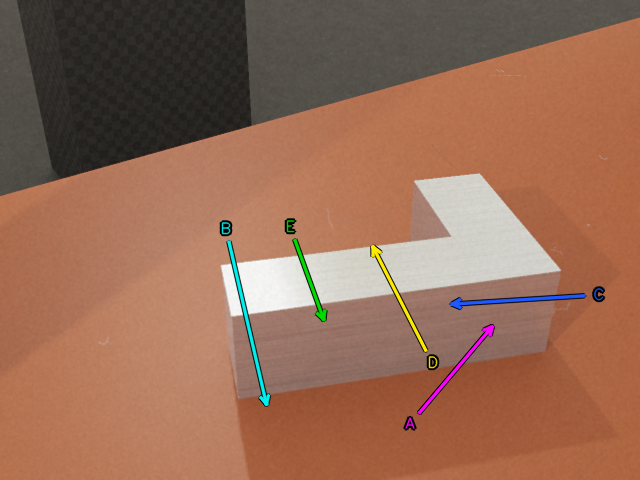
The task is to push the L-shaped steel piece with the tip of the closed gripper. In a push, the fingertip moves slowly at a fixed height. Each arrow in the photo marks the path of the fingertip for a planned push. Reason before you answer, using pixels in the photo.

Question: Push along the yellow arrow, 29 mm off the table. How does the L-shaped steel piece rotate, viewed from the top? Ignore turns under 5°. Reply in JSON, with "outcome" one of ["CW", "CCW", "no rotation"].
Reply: Center of mass: [410, 288]
Path: [425, 350] to [373, 246]
Looking along the push, its line passes 11 mm left of the center of mass.
Pushing on the left turns it clockwise.
Answer: {"outcome": "CW"}
